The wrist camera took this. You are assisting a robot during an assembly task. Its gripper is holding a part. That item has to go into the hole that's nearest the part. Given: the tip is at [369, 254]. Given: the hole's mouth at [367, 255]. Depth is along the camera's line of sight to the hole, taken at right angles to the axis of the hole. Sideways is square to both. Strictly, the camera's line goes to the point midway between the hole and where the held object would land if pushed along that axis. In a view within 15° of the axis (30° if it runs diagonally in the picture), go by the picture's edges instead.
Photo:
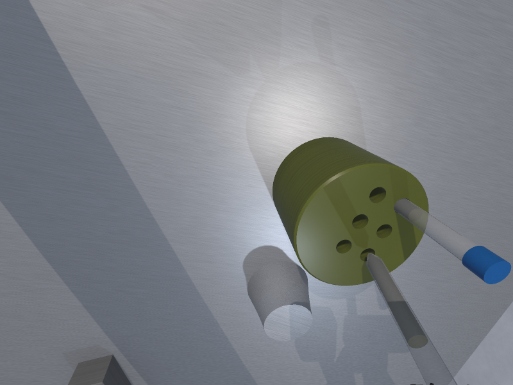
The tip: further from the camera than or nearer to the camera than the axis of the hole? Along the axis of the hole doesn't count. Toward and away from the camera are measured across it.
Nearer
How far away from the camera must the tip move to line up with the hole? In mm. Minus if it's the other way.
3.3
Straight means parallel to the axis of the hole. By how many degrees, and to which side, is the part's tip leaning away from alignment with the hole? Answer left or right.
8 degrees, right
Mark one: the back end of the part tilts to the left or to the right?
left
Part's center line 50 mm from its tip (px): [411, 330]
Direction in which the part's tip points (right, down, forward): [0.05, -0.40, 0.92]
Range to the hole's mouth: 17.5 cm
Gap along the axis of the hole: 3.5 mm
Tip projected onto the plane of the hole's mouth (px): [366, 250]
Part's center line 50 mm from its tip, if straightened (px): [433, 329]
